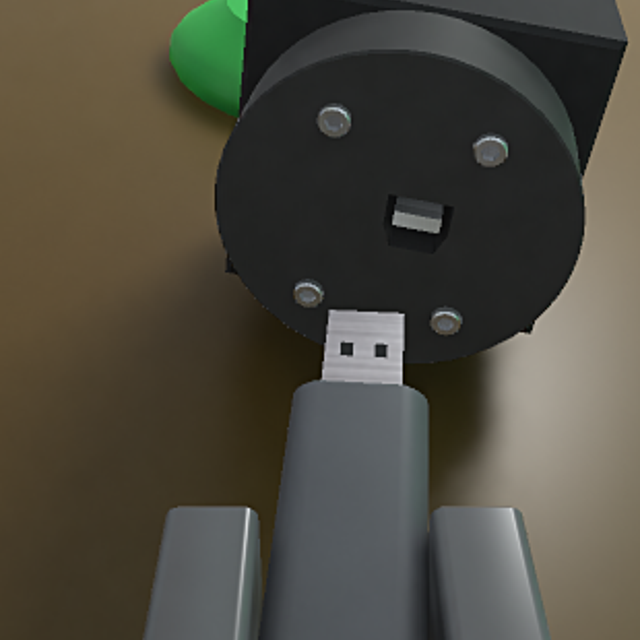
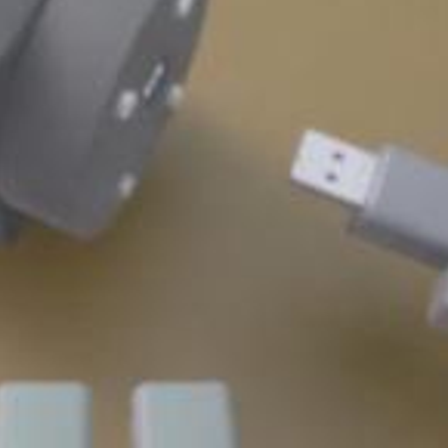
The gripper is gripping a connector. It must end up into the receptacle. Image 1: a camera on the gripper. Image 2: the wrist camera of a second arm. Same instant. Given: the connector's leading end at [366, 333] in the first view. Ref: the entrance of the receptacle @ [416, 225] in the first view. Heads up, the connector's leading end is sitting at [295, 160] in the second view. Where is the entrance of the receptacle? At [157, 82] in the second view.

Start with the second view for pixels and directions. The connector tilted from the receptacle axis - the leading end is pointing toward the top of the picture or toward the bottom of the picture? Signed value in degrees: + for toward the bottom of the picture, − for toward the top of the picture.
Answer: 1

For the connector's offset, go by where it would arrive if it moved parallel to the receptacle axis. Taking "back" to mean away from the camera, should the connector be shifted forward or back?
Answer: back

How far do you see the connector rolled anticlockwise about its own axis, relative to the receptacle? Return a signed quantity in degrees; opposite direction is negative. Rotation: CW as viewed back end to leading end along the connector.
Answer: 8

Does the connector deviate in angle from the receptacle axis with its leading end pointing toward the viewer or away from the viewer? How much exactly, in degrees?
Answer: Toward, 8°
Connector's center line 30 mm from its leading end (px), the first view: [348, 593]
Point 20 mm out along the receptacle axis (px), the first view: [402, 319]
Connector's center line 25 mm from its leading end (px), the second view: [440, 218]
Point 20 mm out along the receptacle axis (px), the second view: [271, 131]
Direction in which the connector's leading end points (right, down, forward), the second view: [-0.92, -0.37, 0.12]
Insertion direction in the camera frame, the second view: [-0.89, -0.38, 0.26]
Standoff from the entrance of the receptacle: 25 mm
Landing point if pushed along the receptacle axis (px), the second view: [147, 96]
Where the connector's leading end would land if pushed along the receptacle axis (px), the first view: [389, 211]
